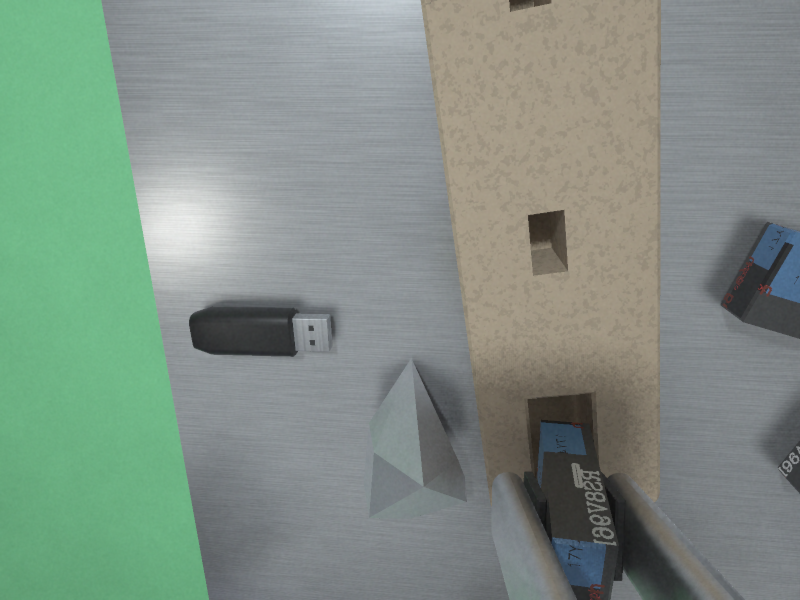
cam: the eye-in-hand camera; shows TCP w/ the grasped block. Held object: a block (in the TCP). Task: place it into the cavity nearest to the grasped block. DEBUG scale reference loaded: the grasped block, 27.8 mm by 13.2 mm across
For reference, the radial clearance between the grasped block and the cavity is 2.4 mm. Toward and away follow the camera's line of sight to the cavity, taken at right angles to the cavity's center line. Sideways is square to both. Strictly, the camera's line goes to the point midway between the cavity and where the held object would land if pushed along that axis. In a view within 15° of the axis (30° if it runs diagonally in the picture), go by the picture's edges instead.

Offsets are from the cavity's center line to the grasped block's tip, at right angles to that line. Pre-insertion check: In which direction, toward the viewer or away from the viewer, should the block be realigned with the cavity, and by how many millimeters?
Toward the viewer, 3.2 mm

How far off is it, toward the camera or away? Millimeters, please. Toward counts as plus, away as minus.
-3.2 mm

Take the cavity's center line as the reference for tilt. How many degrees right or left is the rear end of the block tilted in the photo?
6° left.

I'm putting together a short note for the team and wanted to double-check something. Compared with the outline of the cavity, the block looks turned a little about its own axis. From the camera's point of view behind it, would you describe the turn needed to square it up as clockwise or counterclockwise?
Counterclockwise

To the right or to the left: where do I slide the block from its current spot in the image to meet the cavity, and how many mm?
To the right, 2.0 mm

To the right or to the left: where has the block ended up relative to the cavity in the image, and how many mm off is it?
To the left, 2.0 mm

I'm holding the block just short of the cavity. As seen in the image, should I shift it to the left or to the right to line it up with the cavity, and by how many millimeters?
To the right, 2.0 mm
